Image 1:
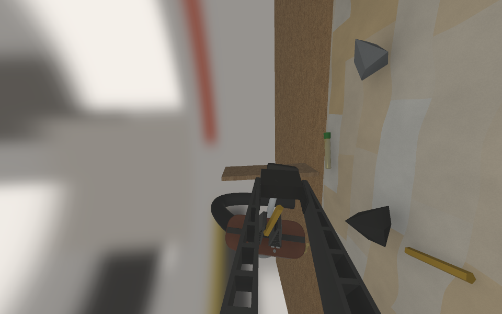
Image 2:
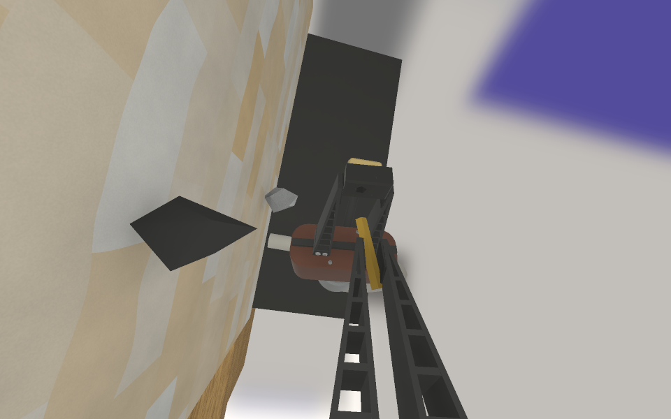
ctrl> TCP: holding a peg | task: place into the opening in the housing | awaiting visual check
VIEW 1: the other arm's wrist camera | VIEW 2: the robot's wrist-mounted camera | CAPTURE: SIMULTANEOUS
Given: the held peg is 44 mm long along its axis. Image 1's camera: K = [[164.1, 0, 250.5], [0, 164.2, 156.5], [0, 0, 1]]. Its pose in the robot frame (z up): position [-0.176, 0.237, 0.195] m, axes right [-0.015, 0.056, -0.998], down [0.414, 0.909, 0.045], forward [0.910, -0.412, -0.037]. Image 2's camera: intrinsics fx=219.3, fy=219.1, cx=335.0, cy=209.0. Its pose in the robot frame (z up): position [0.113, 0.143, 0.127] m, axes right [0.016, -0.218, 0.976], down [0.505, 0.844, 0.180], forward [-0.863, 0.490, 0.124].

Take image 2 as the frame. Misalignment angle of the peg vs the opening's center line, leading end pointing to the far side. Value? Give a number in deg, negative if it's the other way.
-4
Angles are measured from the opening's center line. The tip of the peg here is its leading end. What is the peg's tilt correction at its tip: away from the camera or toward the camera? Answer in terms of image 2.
The tip needs 4° away from the camera.
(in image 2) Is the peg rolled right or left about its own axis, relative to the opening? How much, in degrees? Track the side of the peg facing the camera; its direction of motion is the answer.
Unclear from this view: somewhere between 22 degrees left and 20 degrees right. I'd look again from closer, or from another side.
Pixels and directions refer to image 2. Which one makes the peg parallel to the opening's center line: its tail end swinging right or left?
Left
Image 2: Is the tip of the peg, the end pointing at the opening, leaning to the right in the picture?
No
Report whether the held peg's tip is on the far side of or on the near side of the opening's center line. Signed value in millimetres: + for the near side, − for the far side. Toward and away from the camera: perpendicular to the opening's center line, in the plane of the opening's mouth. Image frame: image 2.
-0.4
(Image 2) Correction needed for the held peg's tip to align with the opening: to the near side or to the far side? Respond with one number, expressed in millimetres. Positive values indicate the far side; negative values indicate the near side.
-0.4
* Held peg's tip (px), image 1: (280, 207)
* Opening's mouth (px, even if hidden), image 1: (283, 190)
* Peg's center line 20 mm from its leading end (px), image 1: (273, 220)
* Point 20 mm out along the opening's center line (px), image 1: (280, 205)
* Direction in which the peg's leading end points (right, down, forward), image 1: [0.26, -0.81, -0.52]
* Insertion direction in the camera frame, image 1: [0.03, -0.83, -0.56]
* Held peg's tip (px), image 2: (360, 219)
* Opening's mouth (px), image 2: (360, 189)
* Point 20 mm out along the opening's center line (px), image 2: (360, 214)
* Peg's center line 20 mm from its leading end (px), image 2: (367, 248)
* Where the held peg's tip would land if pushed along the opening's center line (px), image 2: (360, 190)
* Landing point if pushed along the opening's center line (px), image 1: (283, 190)
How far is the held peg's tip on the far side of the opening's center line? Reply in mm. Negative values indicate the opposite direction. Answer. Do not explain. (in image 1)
-0.4
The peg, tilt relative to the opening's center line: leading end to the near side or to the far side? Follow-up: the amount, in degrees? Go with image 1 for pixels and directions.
5 degrees to the far side
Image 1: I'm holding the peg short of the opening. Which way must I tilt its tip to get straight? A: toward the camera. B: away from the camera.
A
